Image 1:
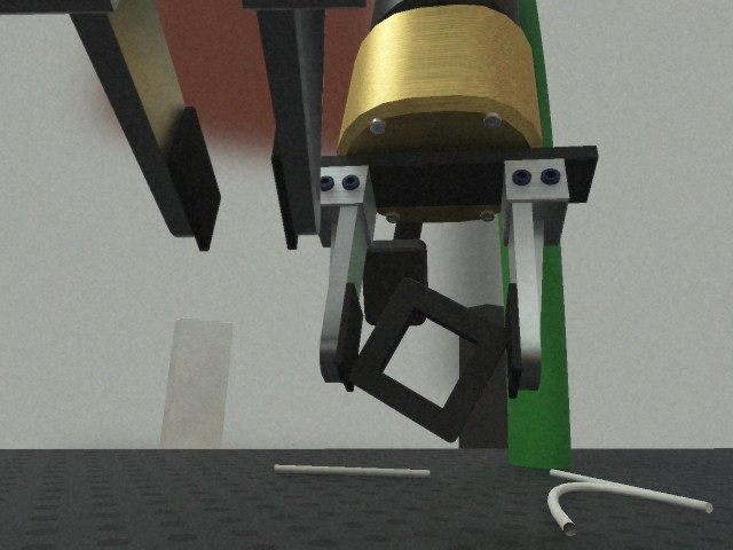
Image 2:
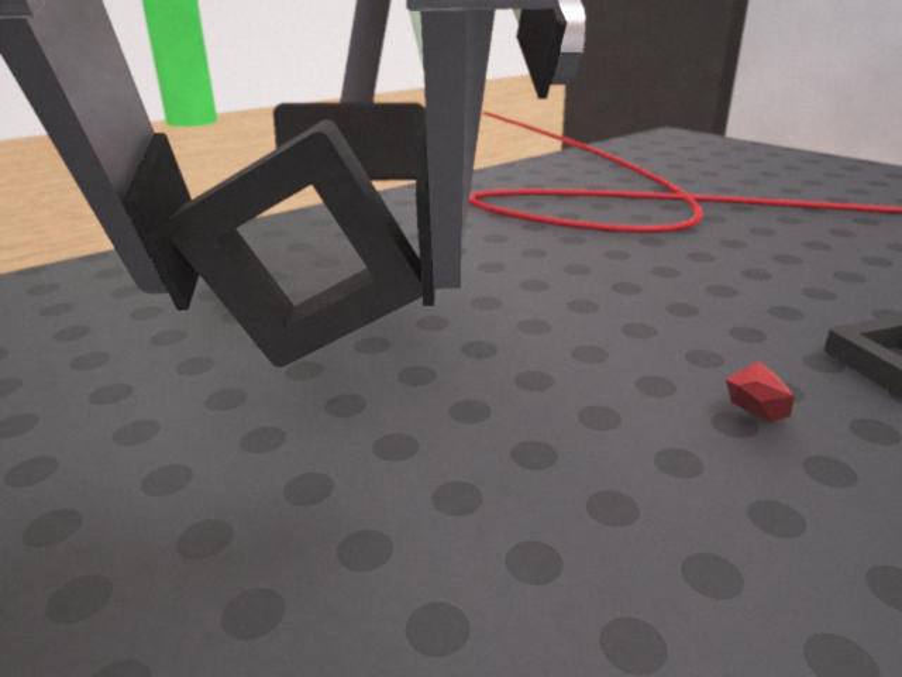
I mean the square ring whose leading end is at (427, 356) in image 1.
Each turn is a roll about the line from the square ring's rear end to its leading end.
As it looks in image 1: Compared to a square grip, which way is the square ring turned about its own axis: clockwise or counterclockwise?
Clockwise

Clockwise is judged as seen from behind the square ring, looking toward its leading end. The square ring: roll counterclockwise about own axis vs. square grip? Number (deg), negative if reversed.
+28

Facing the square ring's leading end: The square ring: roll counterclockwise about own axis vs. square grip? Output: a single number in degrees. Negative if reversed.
-28

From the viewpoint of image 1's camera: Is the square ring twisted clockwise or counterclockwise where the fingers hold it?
Clockwise
